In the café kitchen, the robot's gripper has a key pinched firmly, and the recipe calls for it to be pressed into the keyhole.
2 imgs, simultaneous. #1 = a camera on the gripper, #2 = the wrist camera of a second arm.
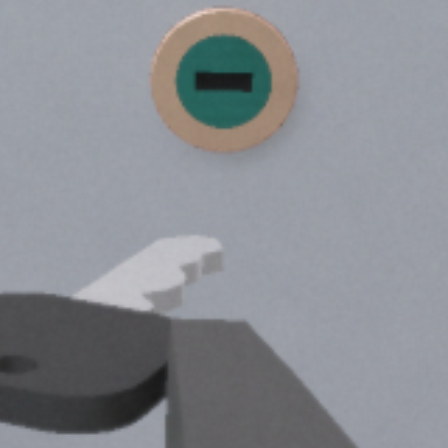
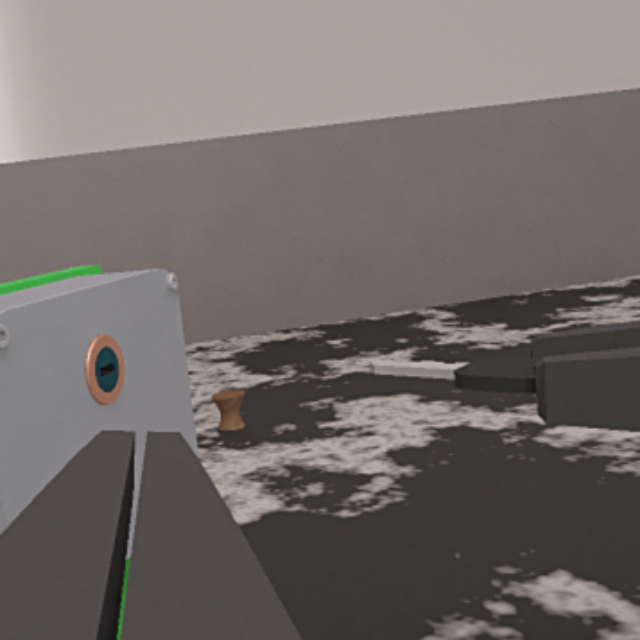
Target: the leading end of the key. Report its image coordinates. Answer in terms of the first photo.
[205, 247]

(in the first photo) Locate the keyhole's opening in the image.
[223, 81]

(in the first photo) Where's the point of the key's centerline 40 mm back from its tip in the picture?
[21, 377]

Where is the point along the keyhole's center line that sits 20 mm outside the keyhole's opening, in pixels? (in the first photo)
[219, 113]

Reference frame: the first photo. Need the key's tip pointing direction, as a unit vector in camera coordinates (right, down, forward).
[0.43, -0.22, 0.88]

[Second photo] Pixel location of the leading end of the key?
[372, 365]

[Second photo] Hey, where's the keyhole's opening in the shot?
[107, 369]

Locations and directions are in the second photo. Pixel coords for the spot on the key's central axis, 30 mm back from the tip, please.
[490, 372]

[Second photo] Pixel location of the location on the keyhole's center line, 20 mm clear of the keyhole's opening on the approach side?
[168, 368]

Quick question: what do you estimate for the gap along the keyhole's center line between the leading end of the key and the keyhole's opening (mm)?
77 mm

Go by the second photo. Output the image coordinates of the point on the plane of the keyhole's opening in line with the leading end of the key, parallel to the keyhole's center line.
[108, 372]

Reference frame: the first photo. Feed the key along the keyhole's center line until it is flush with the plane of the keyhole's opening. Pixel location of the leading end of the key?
[226, 88]

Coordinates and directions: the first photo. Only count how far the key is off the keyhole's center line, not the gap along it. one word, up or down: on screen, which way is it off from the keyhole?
down

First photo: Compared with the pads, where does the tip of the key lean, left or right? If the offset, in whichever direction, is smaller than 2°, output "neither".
Right

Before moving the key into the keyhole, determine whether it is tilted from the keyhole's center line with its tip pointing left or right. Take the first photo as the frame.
Right

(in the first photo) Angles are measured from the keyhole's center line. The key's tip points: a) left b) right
b

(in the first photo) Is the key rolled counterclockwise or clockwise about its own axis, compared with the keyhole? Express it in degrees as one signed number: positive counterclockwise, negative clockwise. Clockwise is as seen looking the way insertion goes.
-1

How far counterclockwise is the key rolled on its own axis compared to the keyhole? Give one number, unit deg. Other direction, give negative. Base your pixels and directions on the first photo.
-1
